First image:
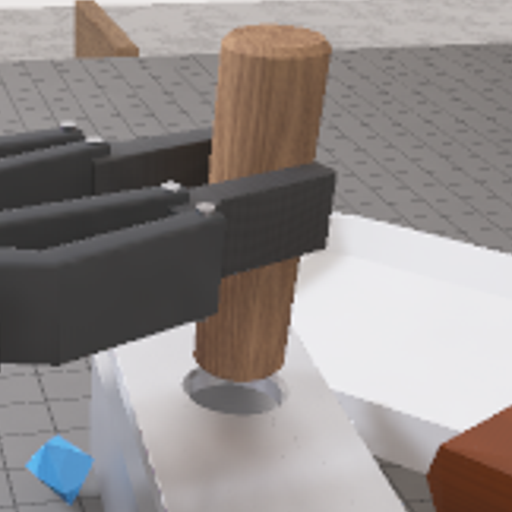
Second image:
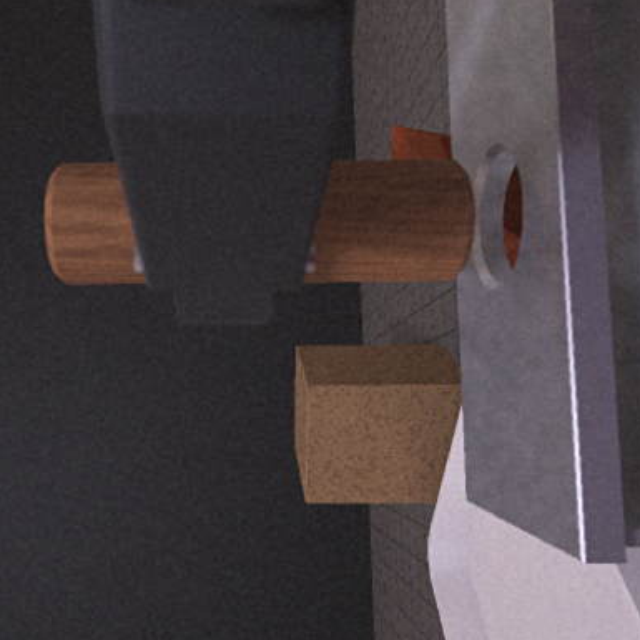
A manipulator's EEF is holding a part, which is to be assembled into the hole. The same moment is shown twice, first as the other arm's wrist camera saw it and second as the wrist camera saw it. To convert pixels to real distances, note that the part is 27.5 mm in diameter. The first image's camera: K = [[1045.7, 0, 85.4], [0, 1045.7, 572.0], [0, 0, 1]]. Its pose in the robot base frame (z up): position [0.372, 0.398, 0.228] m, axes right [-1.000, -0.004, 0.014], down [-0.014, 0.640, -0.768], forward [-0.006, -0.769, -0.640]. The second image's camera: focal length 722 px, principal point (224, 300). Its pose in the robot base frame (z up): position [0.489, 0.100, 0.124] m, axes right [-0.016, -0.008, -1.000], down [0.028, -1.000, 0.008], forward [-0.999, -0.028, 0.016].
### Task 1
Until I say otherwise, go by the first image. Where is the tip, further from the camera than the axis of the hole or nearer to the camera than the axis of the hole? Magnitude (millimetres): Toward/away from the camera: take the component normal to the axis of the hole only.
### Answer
further, 0.5 mm
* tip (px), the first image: (237, 362)
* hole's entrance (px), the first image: (235, 387)
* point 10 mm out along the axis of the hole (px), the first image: (239, 358)
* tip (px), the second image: (458, 220)
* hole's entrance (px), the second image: (494, 217)
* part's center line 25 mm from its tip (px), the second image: (347, 221)
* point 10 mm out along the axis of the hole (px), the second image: (449, 218)
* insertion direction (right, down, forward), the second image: [1.00, -0.01, -0.02]
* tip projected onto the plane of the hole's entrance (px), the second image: (494, 220)
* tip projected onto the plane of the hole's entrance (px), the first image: (235, 386)
